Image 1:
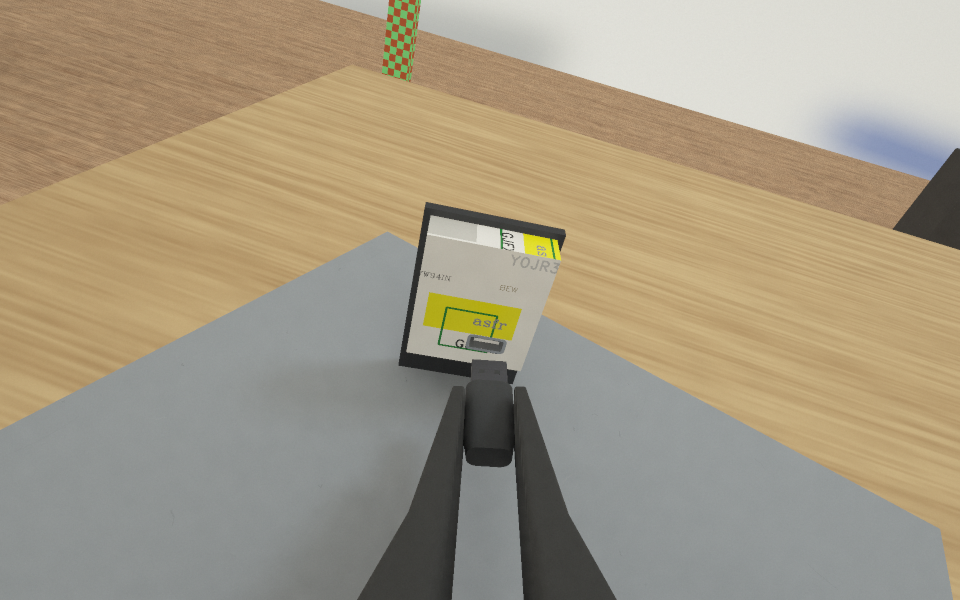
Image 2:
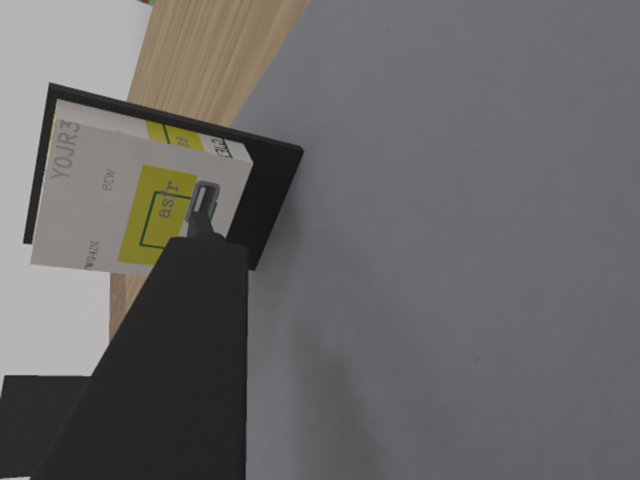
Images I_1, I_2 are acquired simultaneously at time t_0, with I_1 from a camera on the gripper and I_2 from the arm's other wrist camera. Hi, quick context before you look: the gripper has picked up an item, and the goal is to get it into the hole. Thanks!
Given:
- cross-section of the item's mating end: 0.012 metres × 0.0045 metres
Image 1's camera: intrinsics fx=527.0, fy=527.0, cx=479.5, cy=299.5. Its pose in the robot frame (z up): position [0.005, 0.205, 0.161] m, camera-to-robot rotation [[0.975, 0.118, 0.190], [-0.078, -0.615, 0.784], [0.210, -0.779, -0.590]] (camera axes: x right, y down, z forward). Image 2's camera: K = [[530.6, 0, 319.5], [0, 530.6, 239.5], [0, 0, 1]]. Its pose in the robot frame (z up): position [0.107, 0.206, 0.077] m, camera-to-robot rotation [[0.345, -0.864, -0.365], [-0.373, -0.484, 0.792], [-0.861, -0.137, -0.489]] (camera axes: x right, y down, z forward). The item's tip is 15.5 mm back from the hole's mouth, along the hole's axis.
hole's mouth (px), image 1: [486, 344]
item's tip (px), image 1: [488, 364]
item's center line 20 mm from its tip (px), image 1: [488, 409]
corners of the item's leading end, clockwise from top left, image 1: [472, 358], [506, 361], [505, 370], [471, 367]
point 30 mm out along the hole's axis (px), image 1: [485, 405]
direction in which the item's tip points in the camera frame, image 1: [0.01, -0.61, 0.80]
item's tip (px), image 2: [195, 229]
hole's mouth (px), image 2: [202, 203]
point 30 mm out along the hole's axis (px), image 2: [222, 264]
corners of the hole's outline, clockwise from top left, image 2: [199, 183], [216, 187], [204, 222], [188, 219]
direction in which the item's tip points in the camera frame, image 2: [-0.34, -0.56, 0.75]
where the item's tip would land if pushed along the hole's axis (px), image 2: [187, 200]
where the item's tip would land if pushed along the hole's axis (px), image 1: [488, 335]

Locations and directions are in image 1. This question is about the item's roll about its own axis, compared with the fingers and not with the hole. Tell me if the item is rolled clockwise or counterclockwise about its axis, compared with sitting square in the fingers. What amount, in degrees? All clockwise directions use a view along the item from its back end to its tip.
5° clockwise

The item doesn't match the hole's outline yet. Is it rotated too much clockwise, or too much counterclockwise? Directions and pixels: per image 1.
It's rotated too much counterclockwise.

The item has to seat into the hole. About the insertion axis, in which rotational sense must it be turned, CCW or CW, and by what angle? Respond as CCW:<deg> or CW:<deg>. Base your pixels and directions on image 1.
CW:7

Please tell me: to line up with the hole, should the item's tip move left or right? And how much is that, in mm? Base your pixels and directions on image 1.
1.0 mm left

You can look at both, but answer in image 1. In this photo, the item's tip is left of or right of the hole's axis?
right

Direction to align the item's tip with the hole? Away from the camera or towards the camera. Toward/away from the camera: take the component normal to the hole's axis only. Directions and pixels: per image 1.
away

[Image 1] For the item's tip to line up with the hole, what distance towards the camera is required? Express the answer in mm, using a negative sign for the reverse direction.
-4.5

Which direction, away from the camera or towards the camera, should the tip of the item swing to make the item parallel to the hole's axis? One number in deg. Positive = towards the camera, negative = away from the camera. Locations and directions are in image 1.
0
